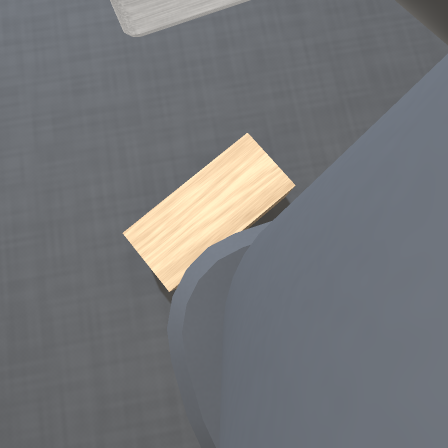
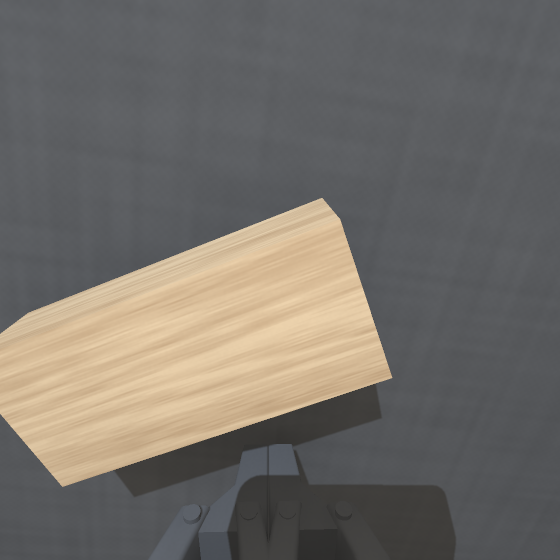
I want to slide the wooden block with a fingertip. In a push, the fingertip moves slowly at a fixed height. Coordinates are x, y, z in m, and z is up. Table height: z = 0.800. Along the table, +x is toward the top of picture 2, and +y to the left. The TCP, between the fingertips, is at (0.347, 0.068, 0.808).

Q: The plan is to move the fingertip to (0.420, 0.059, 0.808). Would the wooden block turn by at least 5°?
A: Yes

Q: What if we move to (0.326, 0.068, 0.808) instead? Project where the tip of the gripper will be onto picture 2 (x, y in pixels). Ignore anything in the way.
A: (268, 512)

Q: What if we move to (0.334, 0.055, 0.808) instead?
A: (305, 496)

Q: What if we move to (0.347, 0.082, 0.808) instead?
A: (229, 471)
